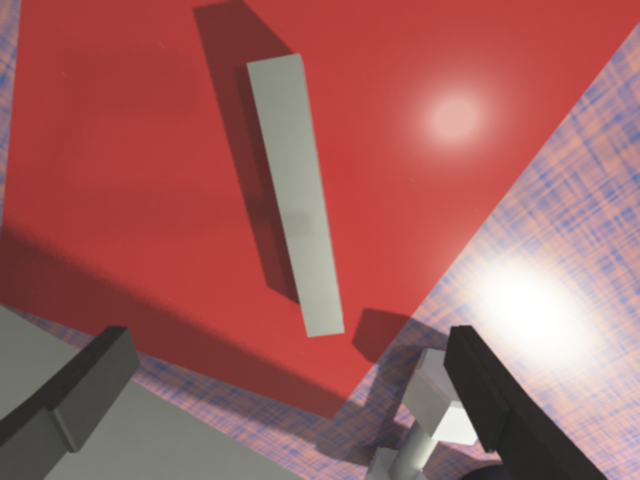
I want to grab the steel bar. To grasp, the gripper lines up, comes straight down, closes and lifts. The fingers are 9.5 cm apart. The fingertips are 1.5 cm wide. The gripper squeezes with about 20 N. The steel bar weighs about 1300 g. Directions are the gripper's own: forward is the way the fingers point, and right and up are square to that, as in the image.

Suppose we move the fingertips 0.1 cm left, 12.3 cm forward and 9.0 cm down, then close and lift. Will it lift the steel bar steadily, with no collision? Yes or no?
No

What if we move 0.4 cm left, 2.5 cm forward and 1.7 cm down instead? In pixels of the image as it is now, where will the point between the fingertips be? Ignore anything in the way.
(288, 331)

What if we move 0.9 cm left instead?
(260, 345)

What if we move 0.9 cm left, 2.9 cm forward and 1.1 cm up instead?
(271, 269)

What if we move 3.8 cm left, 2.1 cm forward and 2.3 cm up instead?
(181, 248)

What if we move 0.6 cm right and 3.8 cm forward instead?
(312, 280)

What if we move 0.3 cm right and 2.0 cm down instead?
(301, 392)

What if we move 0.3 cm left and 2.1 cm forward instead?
(286, 304)

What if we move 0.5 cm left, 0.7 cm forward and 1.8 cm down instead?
(280, 370)
